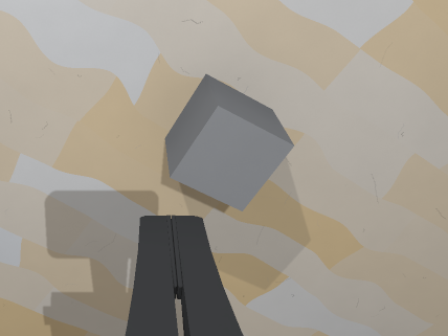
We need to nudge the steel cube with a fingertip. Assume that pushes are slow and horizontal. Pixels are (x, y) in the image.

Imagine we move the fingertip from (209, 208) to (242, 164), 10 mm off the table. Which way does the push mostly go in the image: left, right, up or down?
up

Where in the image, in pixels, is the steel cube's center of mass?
(223, 141)

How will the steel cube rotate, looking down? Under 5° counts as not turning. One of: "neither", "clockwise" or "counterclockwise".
counterclockwise
